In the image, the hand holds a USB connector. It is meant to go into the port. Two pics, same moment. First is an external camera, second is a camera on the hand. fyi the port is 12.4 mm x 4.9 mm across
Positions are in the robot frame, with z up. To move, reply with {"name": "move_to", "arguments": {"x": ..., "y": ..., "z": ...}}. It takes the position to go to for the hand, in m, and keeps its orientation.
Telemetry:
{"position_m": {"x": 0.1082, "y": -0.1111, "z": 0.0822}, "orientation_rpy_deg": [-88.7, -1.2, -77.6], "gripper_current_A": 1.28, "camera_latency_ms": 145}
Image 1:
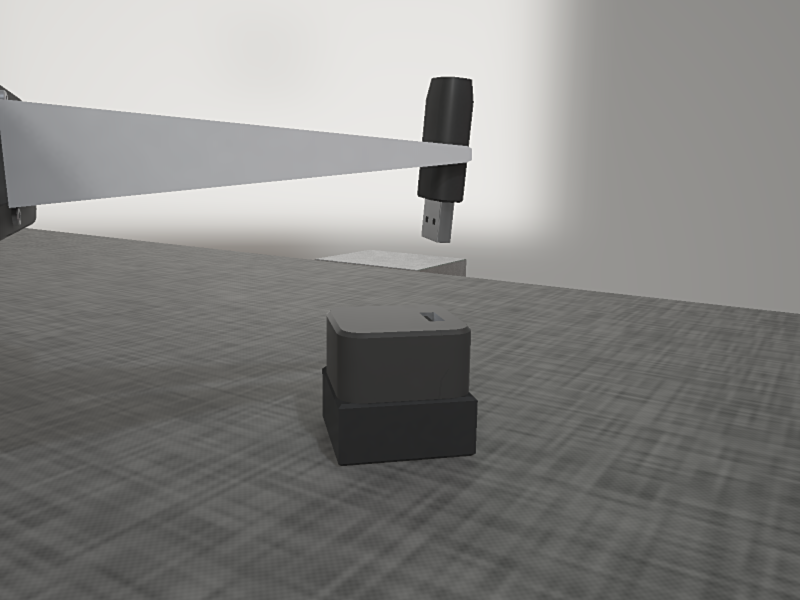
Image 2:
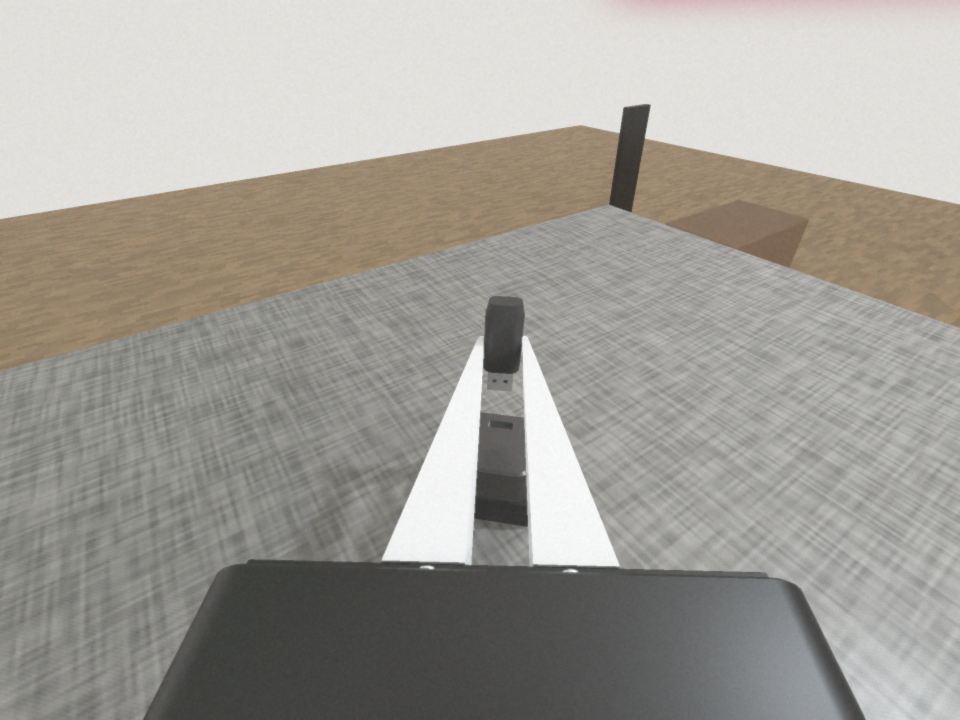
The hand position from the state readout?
{"x": 0.1082, "y": -0.1111, "z": 0.0822}
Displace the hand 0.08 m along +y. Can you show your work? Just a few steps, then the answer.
Now at {"x": 0.1082, "y": -0.1111, "z": 0.0822}
Move by {"x": 0.0000, "y": 0.0800, "z": 0.0000}
x: 0.1082 + 0.0000 = 0.1082
y: -0.1111 + 0.0800 = -0.0311
z: 0.0822 + 0.0000 = 0.0822
=> {"name": "move_to", "arguments": {"x": 0.1082, "y": -0.0311, "z": 0.0822}}
